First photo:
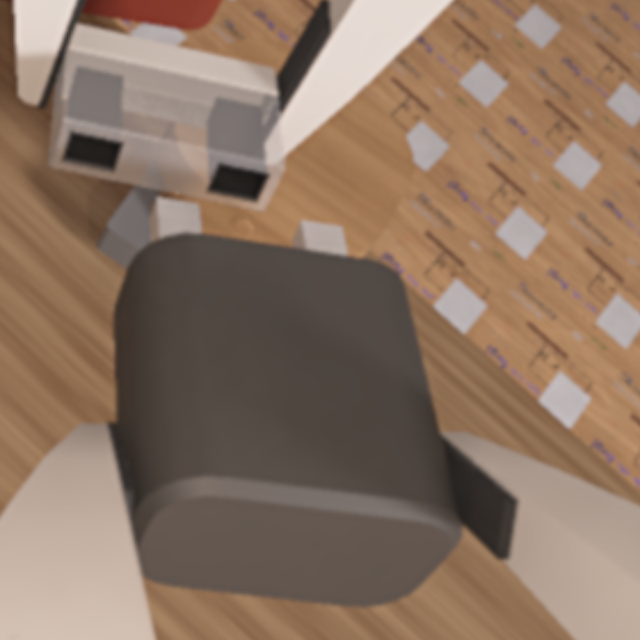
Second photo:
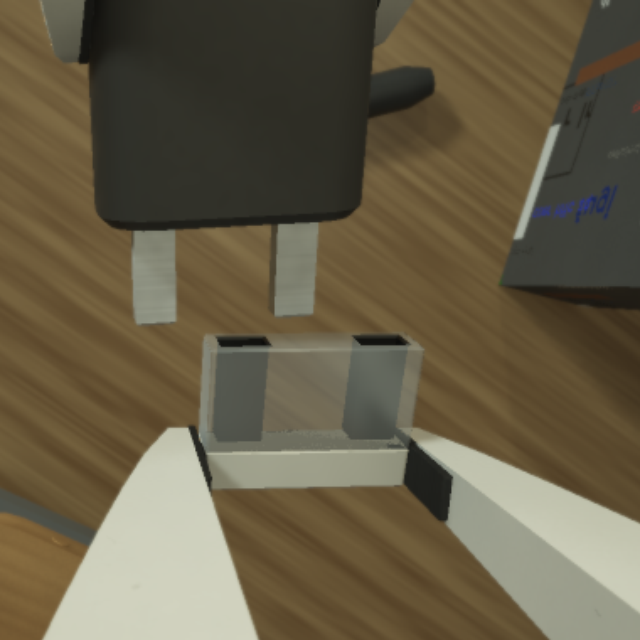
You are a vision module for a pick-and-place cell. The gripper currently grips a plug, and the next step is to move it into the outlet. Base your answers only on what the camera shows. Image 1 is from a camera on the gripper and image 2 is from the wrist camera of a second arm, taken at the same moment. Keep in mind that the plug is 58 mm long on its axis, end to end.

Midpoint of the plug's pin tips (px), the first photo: [245, 220]
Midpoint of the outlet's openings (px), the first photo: [165, 167]
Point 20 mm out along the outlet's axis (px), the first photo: [166, 263]
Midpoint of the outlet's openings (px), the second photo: [312, 340]
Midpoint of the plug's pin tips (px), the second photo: [222, 318]
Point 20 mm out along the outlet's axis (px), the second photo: [325, 210]
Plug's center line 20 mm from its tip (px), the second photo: [224, 189]
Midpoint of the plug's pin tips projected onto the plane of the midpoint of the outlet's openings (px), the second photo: [221, 333]
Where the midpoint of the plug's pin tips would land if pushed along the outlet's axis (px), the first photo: [244, 208]

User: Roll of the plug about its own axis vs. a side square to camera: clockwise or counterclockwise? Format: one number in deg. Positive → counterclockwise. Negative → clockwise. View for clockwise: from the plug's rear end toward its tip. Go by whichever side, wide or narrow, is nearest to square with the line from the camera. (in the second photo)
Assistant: +11

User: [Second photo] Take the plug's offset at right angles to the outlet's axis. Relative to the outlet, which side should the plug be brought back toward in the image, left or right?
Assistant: Right

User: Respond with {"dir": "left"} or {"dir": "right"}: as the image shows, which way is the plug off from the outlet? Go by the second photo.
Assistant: {"dir": "left"}

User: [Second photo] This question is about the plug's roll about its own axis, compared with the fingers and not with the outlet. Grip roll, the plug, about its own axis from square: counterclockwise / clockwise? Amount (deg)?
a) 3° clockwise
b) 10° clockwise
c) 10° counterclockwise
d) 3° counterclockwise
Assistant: b

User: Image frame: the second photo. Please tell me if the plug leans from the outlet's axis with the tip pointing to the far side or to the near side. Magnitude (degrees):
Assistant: 1° to the far side

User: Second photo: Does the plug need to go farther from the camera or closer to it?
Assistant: Closer to the camera, by 1.0 mm.

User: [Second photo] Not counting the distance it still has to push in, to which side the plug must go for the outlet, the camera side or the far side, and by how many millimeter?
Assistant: To the camera side, 1.0 mm.

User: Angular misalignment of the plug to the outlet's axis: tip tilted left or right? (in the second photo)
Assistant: Right

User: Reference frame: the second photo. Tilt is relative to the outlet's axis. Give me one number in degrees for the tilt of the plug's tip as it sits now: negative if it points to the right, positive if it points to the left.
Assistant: -2°

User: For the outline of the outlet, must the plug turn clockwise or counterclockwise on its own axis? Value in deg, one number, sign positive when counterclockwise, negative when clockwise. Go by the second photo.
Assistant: -1

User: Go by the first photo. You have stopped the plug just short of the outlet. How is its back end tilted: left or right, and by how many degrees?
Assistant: Right, 2°

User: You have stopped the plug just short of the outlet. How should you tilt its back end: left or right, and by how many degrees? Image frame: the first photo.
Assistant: Left, 2°
